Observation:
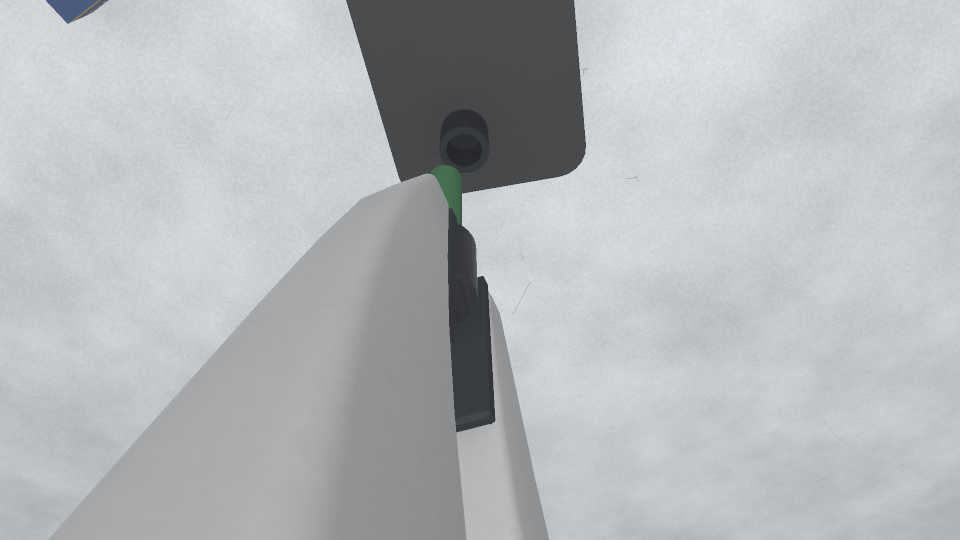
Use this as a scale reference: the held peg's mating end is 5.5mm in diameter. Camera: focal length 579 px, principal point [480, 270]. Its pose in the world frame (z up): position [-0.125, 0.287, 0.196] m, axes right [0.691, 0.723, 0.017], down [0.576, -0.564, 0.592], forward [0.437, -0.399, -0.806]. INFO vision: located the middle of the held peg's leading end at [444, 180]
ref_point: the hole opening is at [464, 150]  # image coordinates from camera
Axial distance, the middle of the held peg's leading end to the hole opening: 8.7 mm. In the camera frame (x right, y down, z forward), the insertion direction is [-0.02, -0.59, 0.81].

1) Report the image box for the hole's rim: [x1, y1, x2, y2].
[446, 133, 481, 166]

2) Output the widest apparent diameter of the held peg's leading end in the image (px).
34

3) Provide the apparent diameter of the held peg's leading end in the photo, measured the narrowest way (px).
30

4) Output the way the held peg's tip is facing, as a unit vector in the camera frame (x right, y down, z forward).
[-0.02, -0.60, 0.80]

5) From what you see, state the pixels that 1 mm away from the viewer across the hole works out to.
5.4

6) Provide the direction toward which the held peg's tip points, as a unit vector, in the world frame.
[-0.01, 0.00, -1.00]

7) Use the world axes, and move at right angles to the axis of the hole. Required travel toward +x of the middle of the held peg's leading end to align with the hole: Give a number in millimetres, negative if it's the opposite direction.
1.3

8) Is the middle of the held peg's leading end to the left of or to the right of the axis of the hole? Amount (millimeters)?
3.0 mm left

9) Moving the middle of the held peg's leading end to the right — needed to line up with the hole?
yes

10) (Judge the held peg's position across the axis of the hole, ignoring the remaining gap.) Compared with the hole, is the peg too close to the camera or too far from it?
Too far

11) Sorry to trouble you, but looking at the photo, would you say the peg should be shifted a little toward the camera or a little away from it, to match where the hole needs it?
toward

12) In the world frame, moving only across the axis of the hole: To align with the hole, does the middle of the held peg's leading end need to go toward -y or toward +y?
+y

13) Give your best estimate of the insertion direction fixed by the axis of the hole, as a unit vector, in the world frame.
[0.00, 0.00, -1.00]
